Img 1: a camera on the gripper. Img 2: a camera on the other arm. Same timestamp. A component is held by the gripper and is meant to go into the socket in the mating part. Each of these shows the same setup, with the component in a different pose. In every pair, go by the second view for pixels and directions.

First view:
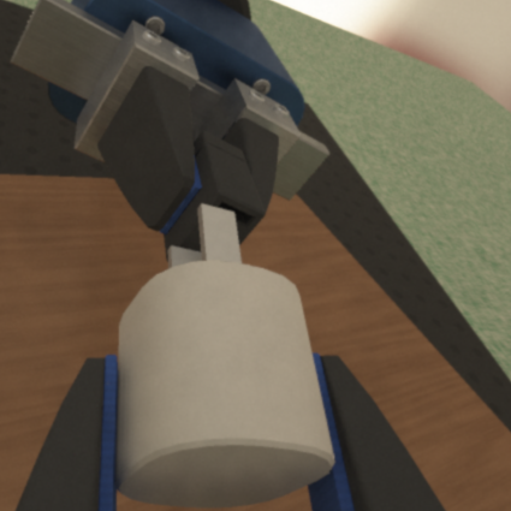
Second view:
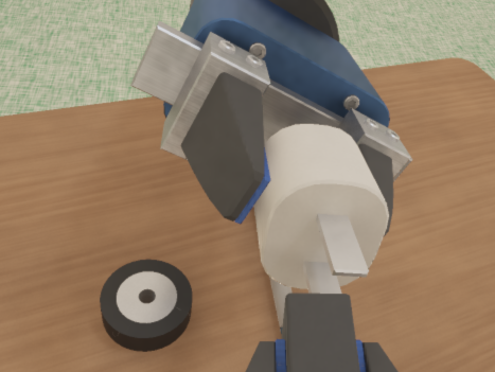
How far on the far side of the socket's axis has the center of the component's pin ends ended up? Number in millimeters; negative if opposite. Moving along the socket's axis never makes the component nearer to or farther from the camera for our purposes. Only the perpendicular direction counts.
-1
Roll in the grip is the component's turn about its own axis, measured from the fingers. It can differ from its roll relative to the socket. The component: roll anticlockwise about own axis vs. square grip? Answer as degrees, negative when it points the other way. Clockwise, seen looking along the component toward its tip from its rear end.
-21.2
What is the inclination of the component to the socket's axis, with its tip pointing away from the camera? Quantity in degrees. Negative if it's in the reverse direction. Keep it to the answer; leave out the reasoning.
-12.4
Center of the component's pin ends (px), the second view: (341,300)
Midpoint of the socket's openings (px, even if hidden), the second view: (312,319)
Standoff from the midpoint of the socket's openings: 3 mm

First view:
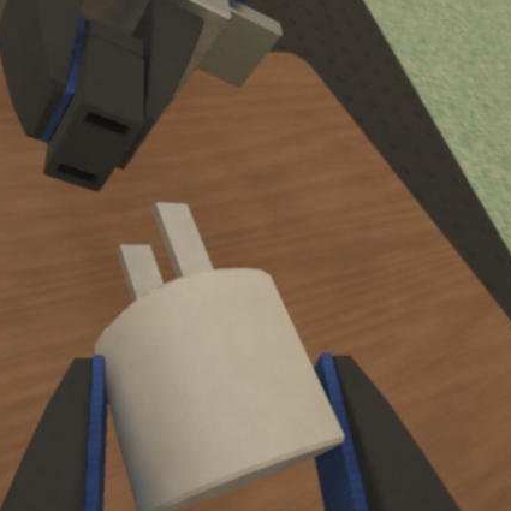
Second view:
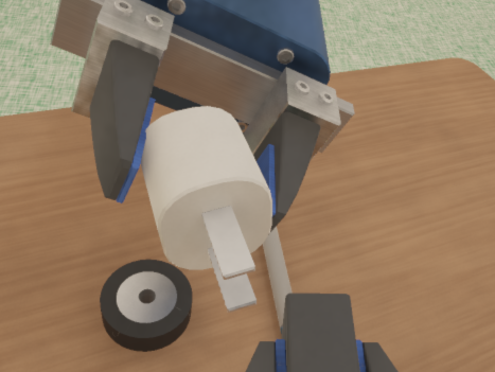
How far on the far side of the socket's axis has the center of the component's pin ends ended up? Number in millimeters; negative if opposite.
4
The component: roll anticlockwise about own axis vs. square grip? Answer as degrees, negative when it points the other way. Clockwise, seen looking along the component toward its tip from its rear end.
-29.5
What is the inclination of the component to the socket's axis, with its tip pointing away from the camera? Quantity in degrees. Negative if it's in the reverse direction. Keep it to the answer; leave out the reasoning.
0.8
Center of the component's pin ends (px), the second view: (241,292)
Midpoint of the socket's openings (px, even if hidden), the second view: (312,319)
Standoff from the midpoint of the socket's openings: 8 mm

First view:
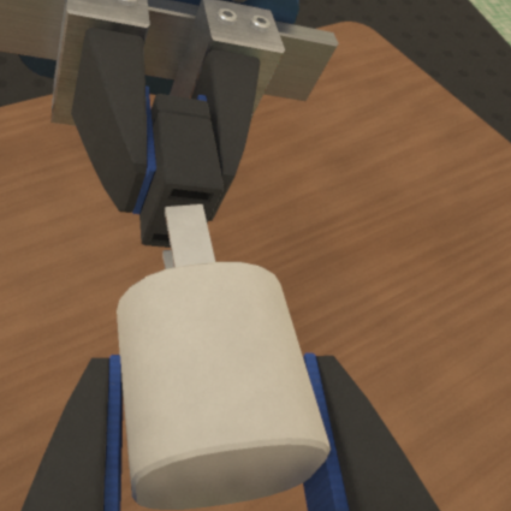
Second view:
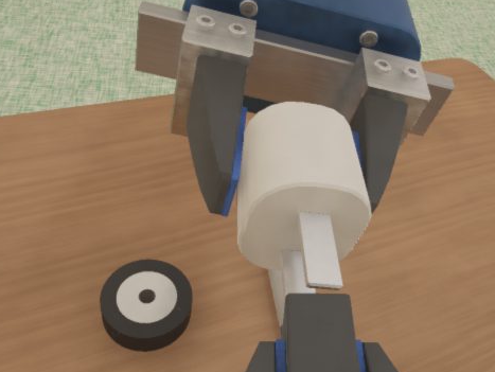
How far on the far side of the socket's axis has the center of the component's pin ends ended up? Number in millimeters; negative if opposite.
0
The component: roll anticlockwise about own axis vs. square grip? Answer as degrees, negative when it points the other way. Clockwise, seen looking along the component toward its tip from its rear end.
-0.1
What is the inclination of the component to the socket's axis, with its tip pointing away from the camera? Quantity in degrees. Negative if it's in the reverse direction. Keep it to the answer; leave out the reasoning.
0.6
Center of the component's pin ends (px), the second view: (313,306)
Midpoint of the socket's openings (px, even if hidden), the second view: (312,319)
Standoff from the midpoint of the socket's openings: 3 mm

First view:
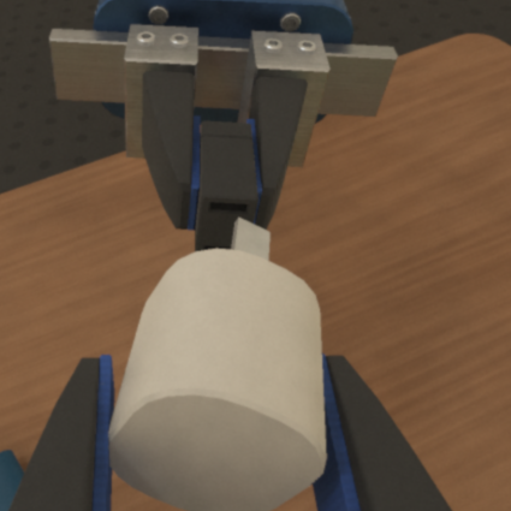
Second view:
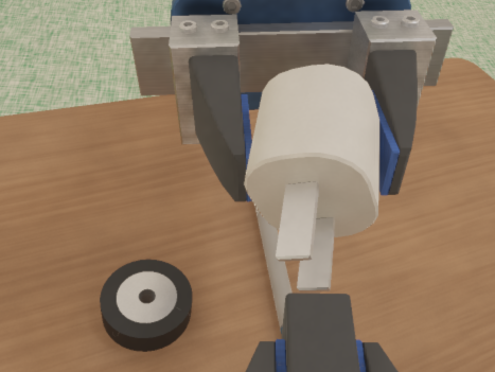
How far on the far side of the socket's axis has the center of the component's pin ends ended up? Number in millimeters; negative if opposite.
-3
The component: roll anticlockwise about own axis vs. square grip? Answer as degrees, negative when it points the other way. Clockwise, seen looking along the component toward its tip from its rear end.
-22.4
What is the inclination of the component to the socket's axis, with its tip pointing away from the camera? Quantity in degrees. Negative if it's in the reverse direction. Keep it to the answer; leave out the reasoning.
6.3
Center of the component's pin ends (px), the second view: (303,276)
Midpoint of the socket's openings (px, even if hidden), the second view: (312,319)
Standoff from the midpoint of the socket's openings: 7 mm

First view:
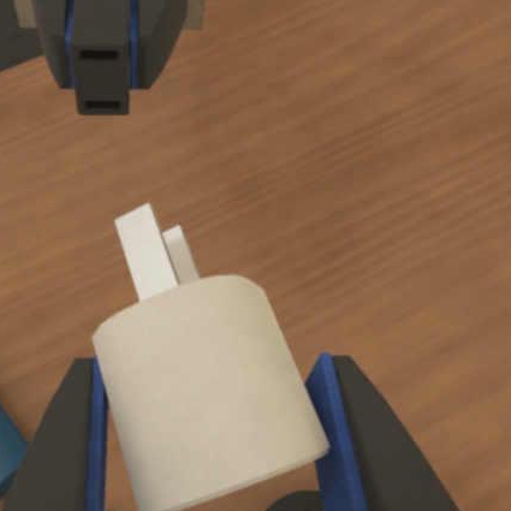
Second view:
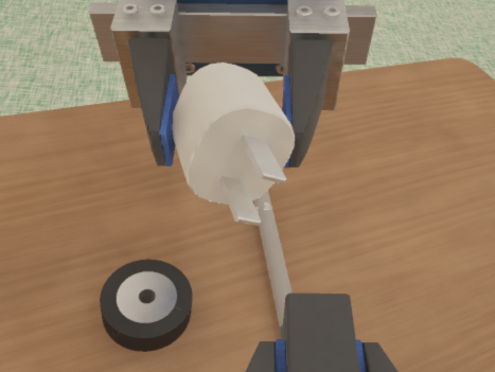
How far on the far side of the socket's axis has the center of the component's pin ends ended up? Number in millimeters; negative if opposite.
3
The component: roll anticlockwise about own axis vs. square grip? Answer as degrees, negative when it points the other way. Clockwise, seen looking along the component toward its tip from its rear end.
26.8
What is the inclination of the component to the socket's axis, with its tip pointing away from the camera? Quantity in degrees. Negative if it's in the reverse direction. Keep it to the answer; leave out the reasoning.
-7.1
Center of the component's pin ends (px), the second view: (261,201)
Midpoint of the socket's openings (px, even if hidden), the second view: (312,319)
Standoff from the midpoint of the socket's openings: 31 mm
